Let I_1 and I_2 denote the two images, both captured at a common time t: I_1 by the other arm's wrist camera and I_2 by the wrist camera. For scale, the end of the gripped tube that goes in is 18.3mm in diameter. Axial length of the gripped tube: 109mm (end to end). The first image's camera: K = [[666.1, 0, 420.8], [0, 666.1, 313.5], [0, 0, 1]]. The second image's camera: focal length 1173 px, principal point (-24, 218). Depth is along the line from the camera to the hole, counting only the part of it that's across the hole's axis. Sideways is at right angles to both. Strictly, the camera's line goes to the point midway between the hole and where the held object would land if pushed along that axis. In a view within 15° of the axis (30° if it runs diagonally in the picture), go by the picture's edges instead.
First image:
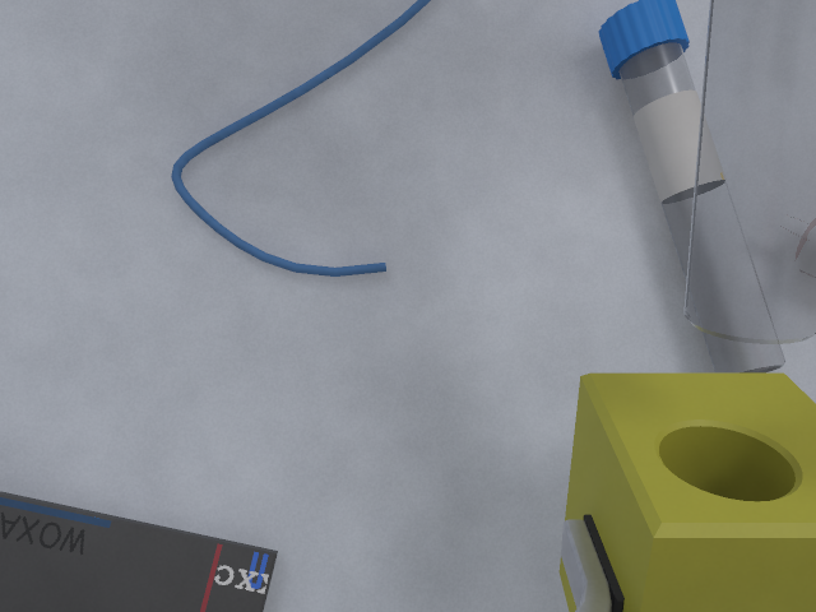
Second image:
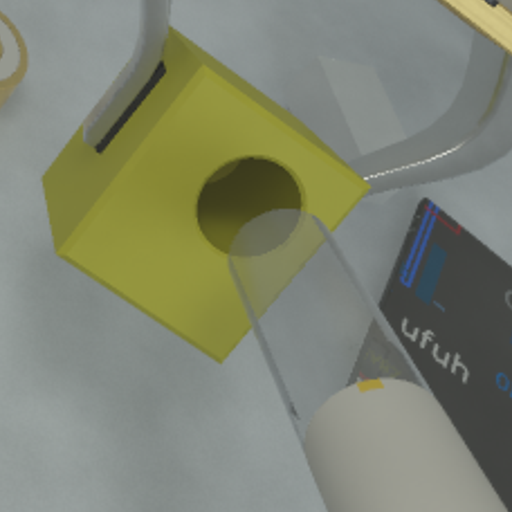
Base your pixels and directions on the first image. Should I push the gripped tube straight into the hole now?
No. Swing the gripped tube's back end 5° right and 3° towards the camera, pivoting on its tip. Then guide it straight in.
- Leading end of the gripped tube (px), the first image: (750, 323)
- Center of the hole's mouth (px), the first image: (725, 456)
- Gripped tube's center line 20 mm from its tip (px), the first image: (767, 184)
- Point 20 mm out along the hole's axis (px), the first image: (750, 343)
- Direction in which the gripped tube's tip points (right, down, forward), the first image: [0.05, 0.95, 0.32]
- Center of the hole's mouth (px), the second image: (249, 209)
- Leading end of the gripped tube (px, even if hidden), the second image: (280, 254)
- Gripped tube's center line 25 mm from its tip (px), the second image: (317, 327)
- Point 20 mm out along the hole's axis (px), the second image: (275, 245)
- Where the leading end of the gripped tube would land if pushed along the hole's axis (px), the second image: (250, 212)
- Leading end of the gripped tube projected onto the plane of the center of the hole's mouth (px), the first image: (722, 455)
